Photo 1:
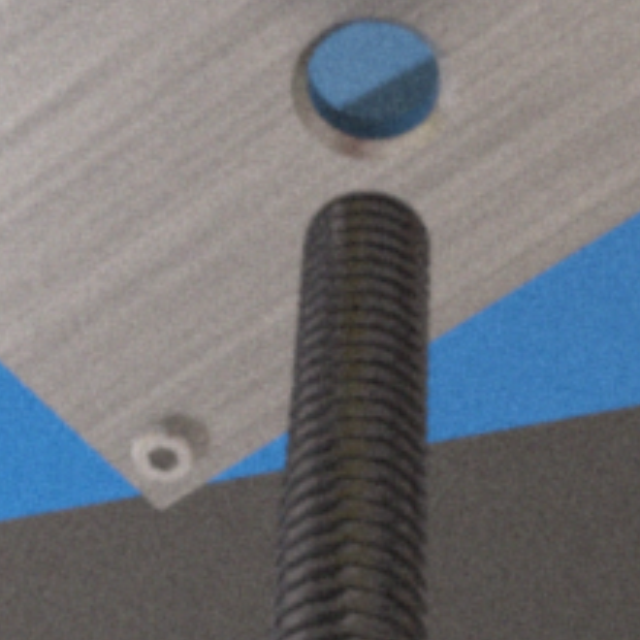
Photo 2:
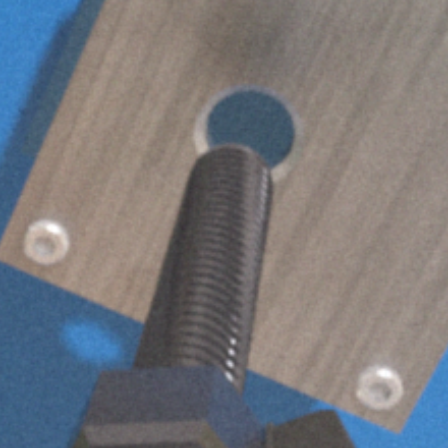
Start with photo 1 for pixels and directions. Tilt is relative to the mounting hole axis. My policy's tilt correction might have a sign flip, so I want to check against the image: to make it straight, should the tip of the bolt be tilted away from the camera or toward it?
The tip should be tilted away from the camera.

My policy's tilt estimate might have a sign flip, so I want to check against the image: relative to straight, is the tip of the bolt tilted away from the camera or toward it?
The tip is tilted toward the camera.

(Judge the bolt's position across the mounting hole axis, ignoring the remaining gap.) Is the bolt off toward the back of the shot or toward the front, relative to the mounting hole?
Toward the back

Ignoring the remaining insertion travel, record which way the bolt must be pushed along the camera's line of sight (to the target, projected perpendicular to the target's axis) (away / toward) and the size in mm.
Toward, 2 mm
